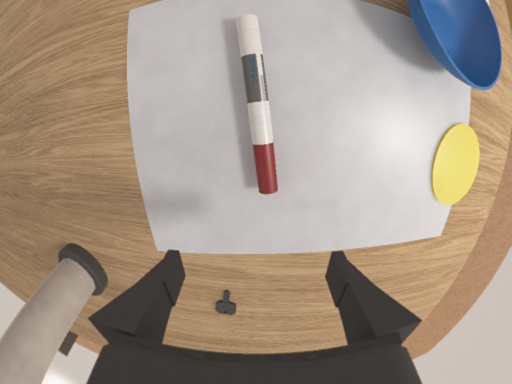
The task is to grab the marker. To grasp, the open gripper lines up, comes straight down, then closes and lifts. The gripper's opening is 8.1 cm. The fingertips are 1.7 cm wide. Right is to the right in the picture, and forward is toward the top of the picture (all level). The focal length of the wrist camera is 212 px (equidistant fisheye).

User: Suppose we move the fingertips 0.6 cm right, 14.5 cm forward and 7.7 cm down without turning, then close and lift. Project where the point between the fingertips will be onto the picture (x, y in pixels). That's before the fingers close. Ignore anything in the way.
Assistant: (263, 26)

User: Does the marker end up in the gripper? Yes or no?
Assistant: Yes
